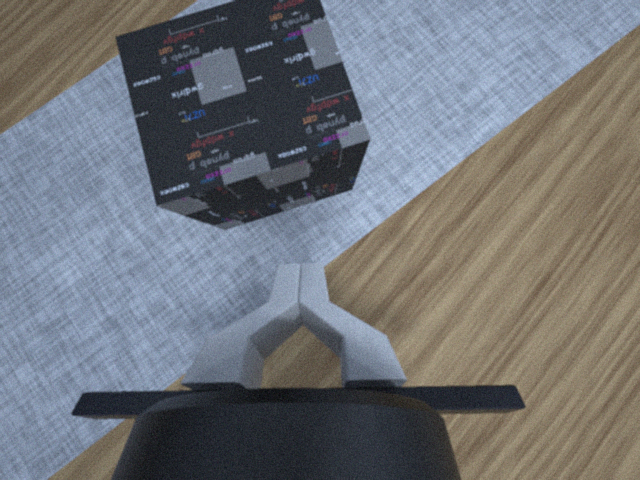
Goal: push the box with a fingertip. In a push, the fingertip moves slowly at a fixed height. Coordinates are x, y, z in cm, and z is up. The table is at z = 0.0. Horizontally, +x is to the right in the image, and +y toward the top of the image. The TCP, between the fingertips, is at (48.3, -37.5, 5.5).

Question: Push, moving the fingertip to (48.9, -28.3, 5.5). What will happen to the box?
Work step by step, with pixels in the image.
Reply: The push goes from (302, 278) to (315, 83).
In the image, it goes mostly up.
The center of mass is at (259, 129). Projected to the push's height, it's at (246, 103).
The push's line passes right of the center of mass.
Pushing up, right of the center of mass, turns it counterclockwise.
Answer: It slides, and turns counterclockwise by about 35° (seen from above).

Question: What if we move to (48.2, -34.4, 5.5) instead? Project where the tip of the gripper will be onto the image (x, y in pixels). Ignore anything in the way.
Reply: (301, 208)

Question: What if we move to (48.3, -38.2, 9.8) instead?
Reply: (287, 314)

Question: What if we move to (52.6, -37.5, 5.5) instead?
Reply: (400, 279)
